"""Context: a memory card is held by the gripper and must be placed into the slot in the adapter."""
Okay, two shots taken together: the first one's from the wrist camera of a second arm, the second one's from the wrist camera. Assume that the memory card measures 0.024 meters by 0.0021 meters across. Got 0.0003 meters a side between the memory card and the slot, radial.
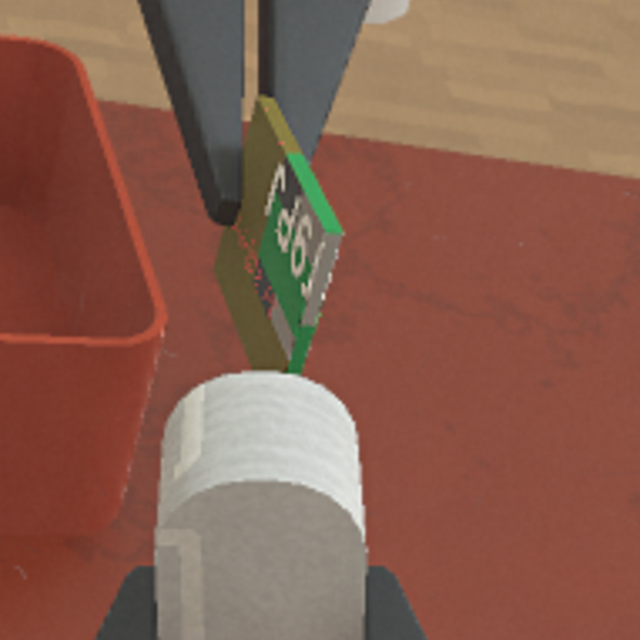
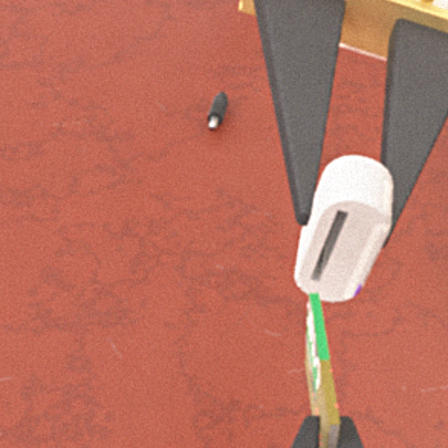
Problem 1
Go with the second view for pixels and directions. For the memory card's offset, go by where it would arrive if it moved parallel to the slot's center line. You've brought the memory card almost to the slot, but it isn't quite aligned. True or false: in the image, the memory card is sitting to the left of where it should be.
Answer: True

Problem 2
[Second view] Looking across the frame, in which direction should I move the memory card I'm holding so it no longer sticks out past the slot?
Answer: To the right.

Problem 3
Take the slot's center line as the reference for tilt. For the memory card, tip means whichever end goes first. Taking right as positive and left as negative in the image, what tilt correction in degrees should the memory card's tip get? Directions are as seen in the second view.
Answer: 12.7°

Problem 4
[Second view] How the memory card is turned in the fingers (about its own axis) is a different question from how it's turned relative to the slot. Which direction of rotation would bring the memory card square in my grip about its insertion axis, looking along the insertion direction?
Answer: Counterclockwise

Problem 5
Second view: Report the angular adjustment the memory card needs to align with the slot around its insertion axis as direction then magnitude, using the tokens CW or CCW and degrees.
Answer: CW 13.6

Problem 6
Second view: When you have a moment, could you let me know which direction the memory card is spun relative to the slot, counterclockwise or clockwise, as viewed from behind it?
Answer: Counterclockwise

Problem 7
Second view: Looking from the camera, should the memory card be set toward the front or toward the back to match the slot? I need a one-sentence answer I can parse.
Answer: It should be set toward the back.

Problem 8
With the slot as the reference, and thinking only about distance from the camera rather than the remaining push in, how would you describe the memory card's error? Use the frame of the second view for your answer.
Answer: Closer to the camera than the target

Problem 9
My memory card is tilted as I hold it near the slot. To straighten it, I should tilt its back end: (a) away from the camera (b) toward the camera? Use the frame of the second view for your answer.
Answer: b

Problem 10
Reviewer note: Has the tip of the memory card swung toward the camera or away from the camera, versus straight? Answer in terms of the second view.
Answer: The tip has swung 1.9° toward the camera.
